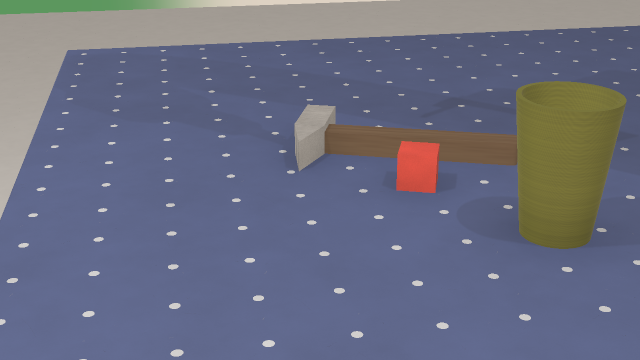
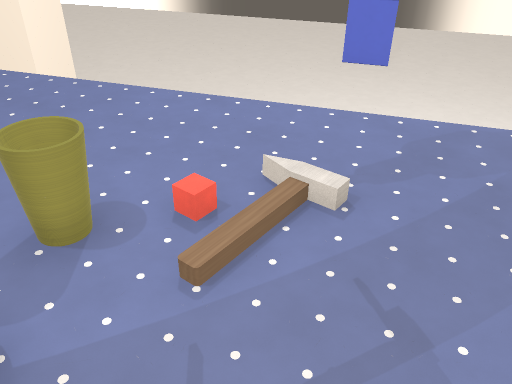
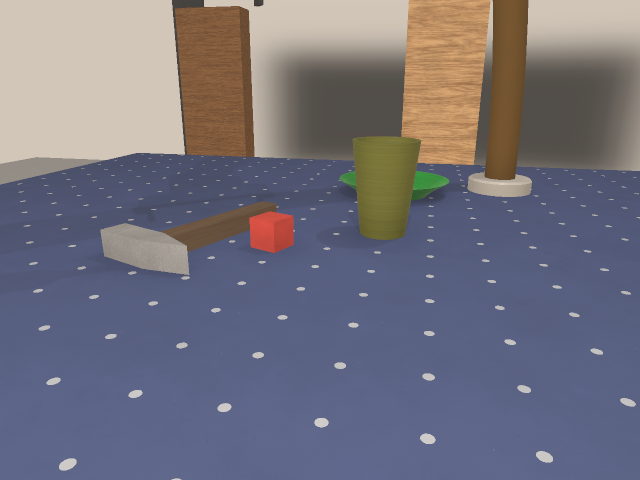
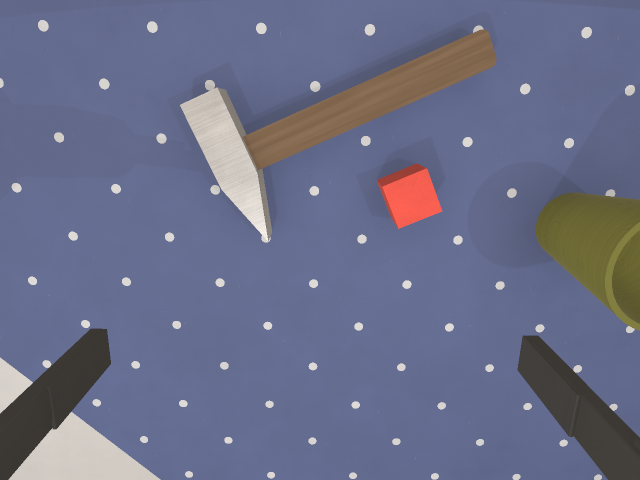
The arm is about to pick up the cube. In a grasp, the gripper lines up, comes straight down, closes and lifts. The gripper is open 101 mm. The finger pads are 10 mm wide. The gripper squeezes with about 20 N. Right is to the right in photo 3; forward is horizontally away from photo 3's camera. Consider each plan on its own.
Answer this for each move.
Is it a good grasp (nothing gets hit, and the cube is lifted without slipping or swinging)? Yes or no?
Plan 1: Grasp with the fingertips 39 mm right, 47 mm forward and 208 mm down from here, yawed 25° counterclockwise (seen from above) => Yes
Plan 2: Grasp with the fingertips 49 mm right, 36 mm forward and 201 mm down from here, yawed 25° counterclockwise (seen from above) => Yes
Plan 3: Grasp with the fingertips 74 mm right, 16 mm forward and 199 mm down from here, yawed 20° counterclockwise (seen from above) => No
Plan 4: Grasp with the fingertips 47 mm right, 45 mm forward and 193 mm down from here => Yes
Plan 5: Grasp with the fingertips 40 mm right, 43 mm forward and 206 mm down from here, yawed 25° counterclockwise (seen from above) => Yes
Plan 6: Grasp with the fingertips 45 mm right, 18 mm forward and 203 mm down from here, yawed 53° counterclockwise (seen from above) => Yes
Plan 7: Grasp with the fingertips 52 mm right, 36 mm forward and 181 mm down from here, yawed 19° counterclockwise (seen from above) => No
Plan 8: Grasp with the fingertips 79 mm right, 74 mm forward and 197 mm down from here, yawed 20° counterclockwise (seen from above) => No
